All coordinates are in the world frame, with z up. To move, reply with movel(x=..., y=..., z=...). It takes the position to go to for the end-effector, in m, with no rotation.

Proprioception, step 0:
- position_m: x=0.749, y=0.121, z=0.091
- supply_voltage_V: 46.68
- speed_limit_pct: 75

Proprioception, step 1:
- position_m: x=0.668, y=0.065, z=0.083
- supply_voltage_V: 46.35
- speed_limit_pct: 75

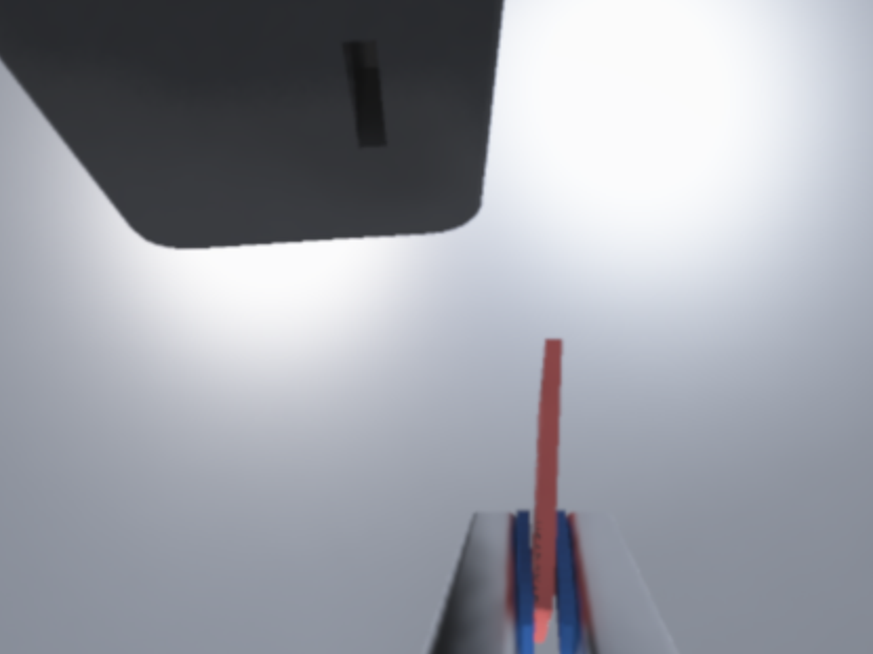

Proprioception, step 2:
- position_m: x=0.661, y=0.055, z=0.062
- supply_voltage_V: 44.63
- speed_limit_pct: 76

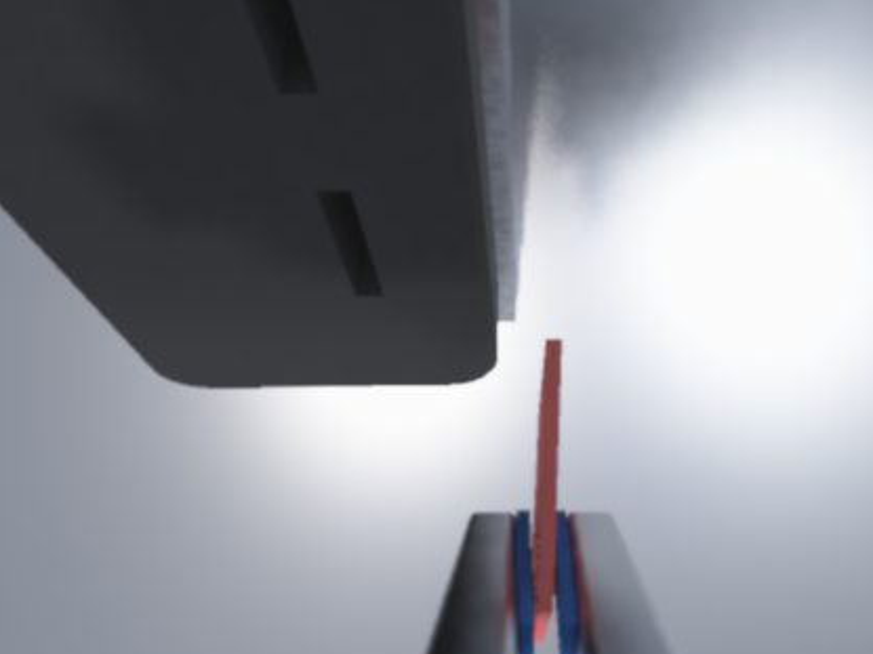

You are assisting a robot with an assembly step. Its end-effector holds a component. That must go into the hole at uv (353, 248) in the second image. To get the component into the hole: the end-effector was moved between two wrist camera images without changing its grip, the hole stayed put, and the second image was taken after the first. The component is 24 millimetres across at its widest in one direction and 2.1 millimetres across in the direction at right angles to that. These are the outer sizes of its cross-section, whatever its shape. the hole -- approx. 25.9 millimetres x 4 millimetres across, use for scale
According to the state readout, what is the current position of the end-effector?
x=0.661, y=0.055, z=0.062
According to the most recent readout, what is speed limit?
76%
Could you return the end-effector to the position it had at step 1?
movel(x=0.668, y=0.065, z=0.083)
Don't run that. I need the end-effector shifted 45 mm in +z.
movel(x=0.661, y=0.055, z=0.107)
